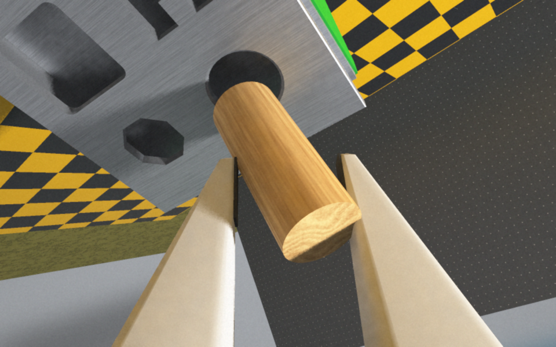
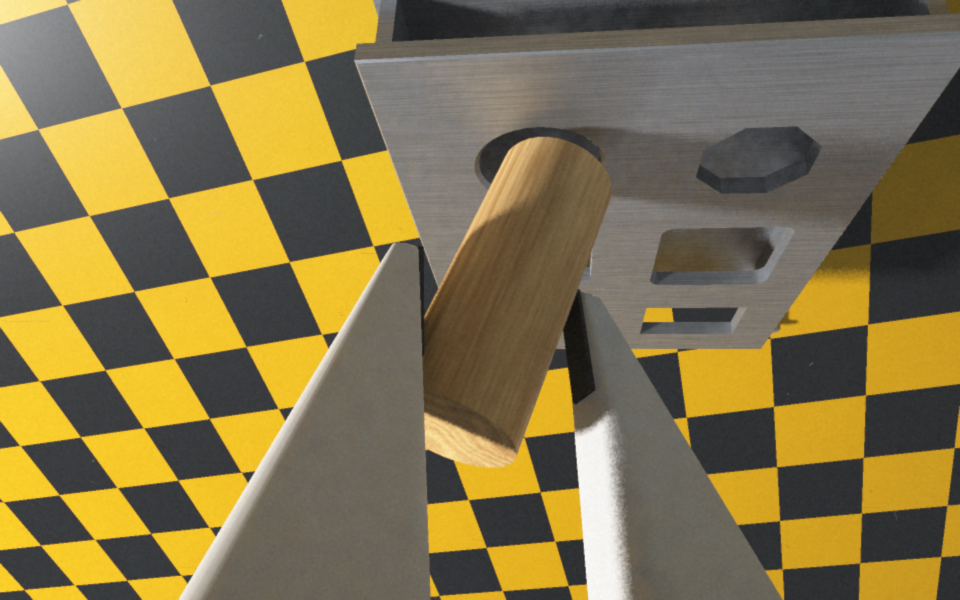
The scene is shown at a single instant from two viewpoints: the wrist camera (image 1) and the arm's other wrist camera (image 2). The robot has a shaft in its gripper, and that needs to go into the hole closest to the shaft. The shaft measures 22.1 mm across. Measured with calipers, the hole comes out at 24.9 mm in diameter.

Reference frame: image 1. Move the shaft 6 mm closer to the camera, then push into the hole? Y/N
No. Tilt the shaft's tail end 21° left, pivoting on its tip. Then make that move, and guide it straight in.
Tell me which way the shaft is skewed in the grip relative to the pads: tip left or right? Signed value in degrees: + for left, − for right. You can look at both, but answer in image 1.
21
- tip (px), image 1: (244, 110)
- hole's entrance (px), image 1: (245, 86)
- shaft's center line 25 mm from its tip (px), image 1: (274, 157)
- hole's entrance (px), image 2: (539, 168)
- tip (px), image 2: (556, 182)
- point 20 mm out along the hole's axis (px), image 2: (539, 255)
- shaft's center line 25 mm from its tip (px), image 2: (514, 278)
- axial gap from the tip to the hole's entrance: 6 mm
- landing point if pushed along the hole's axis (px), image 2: (555, 155)
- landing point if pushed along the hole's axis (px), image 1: (245, 99)
